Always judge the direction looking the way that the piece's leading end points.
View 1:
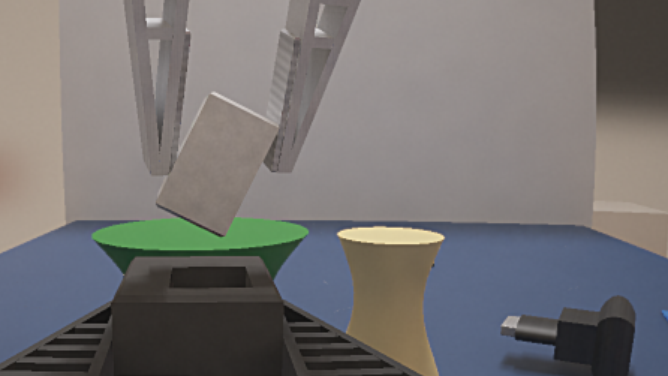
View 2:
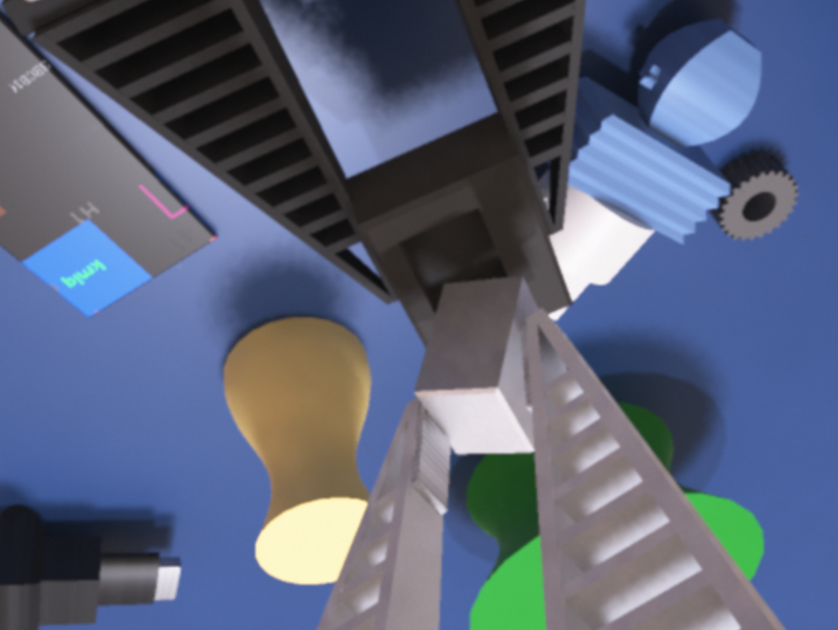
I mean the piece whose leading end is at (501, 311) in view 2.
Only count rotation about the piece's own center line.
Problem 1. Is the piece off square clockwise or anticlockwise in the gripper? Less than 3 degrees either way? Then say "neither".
clockwise
